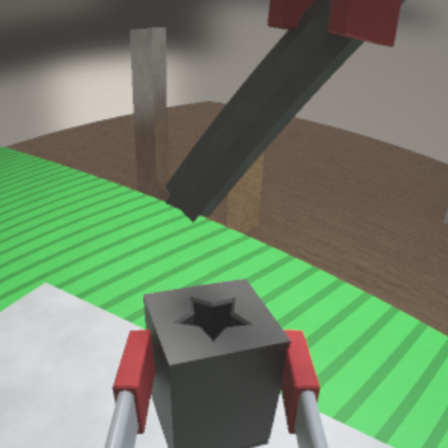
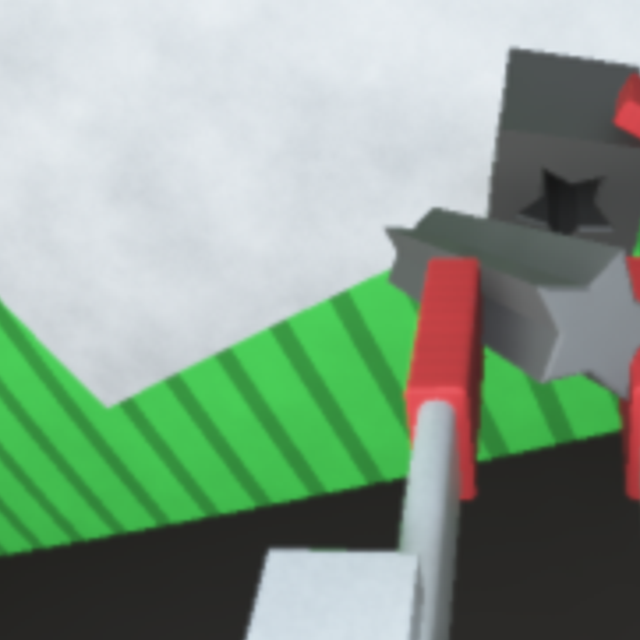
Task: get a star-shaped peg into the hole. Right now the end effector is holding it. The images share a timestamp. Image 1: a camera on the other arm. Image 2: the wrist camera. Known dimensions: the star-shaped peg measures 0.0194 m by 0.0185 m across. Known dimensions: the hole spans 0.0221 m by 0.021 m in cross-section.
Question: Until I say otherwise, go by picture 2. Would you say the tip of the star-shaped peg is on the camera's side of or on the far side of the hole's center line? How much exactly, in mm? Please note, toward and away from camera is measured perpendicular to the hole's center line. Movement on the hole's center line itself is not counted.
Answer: 1 mm to the camera's side

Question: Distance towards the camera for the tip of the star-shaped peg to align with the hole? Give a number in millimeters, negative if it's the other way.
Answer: -1

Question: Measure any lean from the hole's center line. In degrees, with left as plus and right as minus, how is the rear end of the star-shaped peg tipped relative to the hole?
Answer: -17°

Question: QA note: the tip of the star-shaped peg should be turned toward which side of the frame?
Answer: Right

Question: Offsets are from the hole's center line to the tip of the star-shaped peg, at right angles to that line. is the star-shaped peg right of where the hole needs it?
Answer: no

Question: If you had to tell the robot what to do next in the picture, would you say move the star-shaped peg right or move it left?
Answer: I'd say move it right.

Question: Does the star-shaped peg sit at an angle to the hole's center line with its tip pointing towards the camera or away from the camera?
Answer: Away

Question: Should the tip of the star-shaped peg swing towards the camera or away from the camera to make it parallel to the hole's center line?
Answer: Towards

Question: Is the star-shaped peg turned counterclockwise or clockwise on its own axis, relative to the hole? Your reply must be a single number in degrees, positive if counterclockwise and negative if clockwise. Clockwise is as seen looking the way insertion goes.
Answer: 24

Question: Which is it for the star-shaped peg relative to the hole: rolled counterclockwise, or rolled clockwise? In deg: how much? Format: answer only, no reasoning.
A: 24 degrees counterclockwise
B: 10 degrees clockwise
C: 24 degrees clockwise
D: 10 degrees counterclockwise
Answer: A

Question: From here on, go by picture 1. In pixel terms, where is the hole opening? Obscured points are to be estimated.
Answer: (212, 315)

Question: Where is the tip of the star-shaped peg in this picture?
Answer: (184, 205)

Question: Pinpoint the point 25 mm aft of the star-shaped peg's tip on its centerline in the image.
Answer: (225, 151)

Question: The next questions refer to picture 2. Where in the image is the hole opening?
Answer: (566, 209)

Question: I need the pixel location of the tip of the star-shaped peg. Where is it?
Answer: (421, 251)

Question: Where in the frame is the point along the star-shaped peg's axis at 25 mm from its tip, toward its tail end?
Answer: (448, 262)

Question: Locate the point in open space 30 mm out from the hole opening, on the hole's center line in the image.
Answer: (568, 279)

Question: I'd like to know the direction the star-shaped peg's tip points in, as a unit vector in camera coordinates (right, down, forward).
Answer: [-0.34, -0.17, 0.93]

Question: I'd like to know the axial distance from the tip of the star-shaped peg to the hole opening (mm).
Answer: 25

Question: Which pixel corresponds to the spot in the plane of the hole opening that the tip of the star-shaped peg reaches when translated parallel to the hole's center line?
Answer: (432, 194)

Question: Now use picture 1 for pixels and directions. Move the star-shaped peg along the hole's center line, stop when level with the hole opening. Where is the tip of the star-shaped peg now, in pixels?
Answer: (184, 266)

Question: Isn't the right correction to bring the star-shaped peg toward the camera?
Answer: Yes

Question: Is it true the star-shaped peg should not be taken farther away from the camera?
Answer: Yes

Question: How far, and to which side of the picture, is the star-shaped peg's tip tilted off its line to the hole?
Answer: 32° to the left

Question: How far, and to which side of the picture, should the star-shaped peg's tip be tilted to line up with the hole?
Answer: 32° to the right
